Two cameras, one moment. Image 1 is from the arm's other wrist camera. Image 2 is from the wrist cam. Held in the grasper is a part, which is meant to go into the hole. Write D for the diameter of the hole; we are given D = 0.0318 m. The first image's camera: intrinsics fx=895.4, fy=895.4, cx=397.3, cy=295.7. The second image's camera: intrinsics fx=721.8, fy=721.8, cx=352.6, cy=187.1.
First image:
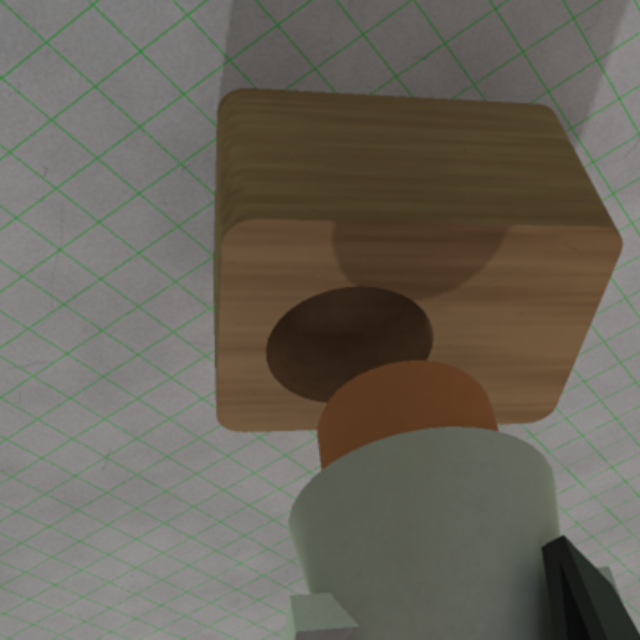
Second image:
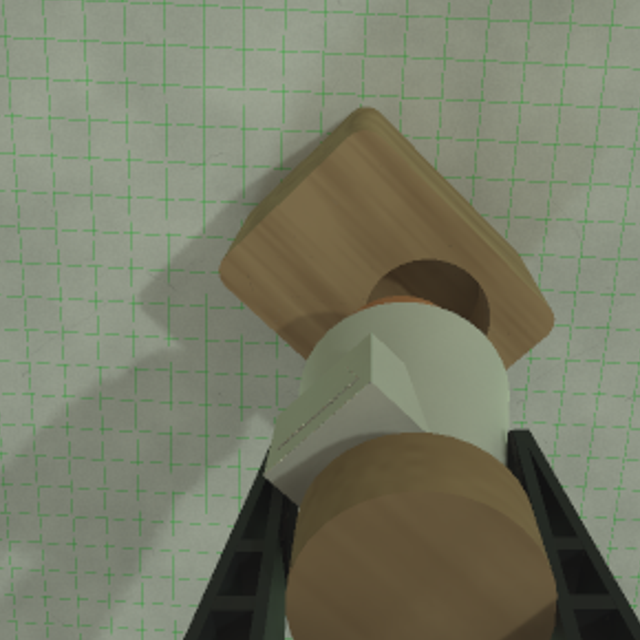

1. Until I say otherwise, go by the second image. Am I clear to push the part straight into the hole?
No. Move the part 0.0074 m to the right and 0.0018 m further from the camera. Then slide it straight in.
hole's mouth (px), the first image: (350, 348)
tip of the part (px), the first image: (403, 416)
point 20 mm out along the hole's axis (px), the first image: (365, 432)
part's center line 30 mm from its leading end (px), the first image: (437, 576)
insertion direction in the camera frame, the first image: [-0.16, -0.68, 0.71]
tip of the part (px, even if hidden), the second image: (400, 354)
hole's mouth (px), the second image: (427, 318)
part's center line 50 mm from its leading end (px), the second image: (412, 504)
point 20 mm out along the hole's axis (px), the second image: (433, 356)
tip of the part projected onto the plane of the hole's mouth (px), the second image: (397, 315)
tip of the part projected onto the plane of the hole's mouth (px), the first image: (384, 330)

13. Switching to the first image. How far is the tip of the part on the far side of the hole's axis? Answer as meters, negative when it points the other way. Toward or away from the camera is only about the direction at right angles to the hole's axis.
-0.0032
